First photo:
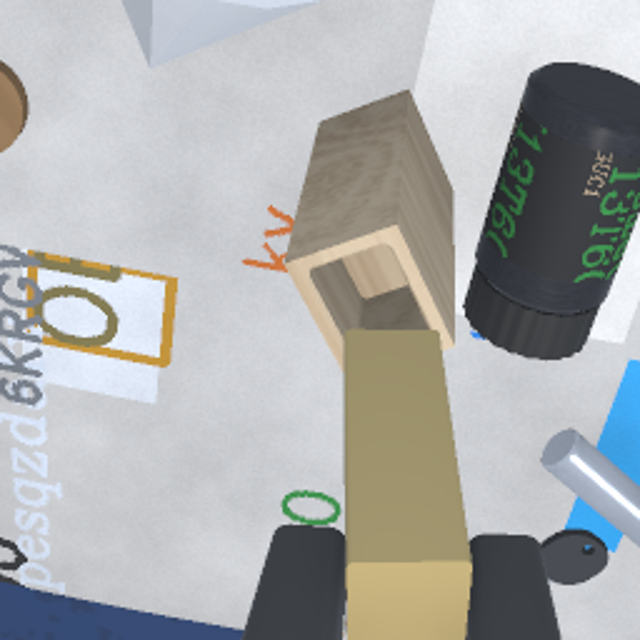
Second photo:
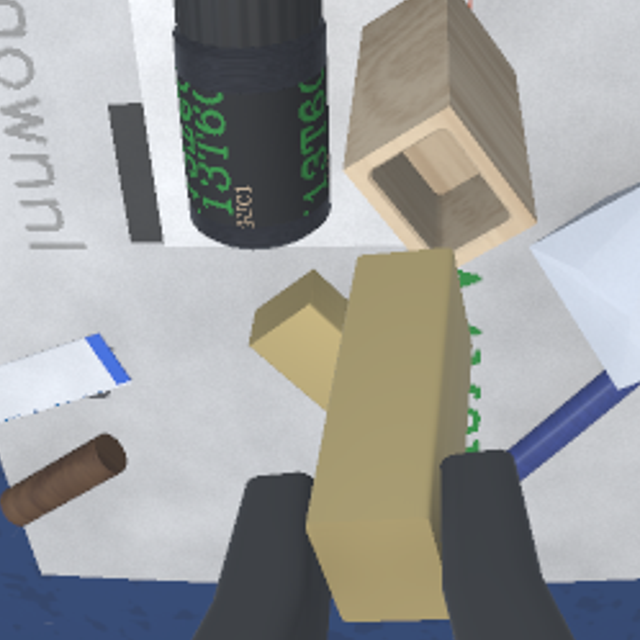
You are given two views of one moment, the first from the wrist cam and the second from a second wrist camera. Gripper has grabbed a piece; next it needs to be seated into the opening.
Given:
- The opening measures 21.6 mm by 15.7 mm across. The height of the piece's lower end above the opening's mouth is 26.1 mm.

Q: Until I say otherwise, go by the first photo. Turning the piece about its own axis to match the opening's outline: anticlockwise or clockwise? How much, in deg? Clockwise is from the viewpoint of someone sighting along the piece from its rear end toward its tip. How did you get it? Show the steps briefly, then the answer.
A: Across its tip, its midline runs from (344, 384) to (436, 384)
Matched to the opening, that would run from (348, 400) to (433, 368)
So it's rolled about 25° clockwise
Answer: 25° anticlockwise
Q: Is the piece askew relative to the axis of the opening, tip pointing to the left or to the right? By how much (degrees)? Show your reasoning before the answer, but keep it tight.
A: Tip at (390, 384)
50 mm back along its center line: (406, 614)
If it were straight, that would be at (375, 625)
The difference has a component of 30.6 px to the right
At about 8.04 px/mm, that's 30.6 / 8.04 = 3.8 mm
Its rear end leans asin(3.8 / 50) = 4° that way, so its tip points to the left
Answer: 4° left
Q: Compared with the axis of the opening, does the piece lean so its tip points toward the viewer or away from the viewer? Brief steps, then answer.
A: If it were straight, the piece would be seen about 37° from end-on
It's seen about 35° from end-on
Its rear end leans 37 - 35 = 2° toward the viewer, so its tip points away from the viewer
Answer: away
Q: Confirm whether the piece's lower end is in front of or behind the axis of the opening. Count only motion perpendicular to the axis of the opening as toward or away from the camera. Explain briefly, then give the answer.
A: The first photo: tip at (390, 384), opening at (370, 306)
The second photo: tip at (415, 304), opening at (441, 197)
Let g be the gap along the axis, d the offset away from the first photo's camera, and s the offset to the right in the first photo
s ≈ 4.5 mm
In the first photo it looks 12.1 mm out along the axis: 0.55 g + 0.83 d - 0.02 s = 12.1
In the second photo it looks 16.4 mm out along the axis: 0.52 g - 0.85 d + 0.09 s = 16.4
Solving: g = 26.3 mm, d = -2.7 mm
Answer: in front
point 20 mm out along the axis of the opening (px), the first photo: (363, 372)
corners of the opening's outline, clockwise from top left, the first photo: (306, 272), (387, 244), (433, 339), (355, 364)
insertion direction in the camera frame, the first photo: [-0.02, -0.53, 0.85]
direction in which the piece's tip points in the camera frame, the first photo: [-0.10, -0.49, 0.86]
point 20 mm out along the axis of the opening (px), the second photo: (442, 264)
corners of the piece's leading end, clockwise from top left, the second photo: (355, 255), (452, 246), (473, 350), (382, 357)
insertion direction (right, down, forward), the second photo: [-0.02, -0.53, 0.85]
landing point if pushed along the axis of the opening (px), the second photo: (417, 213)
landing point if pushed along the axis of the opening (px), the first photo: (396, 295)
